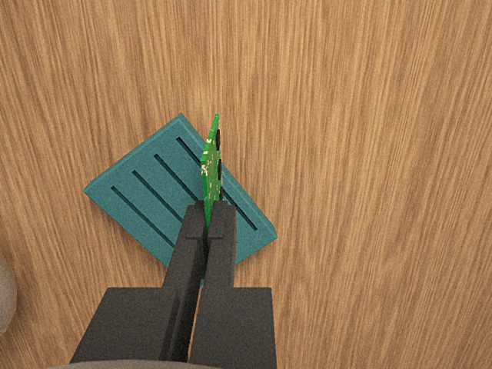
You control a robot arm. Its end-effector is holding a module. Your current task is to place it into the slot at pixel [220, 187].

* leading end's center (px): (221, 182)
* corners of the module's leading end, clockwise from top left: (215, 116), (219, 116), (225, 236), (222, 236)
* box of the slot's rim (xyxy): [176, 137, 257, 230]
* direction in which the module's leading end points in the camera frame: [0.00, -0.49, 0.87]
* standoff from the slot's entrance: 15.0 mm
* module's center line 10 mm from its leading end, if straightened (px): (221, 191)
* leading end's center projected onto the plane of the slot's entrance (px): (220, 171)

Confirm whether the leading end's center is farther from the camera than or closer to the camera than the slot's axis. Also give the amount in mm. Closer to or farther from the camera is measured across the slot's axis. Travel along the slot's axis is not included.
9.9 mm closer

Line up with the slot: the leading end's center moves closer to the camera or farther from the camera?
farther

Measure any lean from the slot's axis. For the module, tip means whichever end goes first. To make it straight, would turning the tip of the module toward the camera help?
No

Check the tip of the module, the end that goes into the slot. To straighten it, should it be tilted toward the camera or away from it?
Away from it

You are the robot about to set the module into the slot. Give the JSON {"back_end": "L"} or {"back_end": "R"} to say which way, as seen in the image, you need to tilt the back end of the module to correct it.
{"back_end": "R"}

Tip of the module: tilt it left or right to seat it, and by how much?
Left by 5.8°

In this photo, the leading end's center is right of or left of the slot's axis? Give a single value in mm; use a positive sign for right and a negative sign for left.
0.6

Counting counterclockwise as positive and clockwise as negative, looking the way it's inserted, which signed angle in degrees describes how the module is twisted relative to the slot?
-34.7°

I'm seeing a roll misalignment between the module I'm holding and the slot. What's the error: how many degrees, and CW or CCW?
34.7° CW
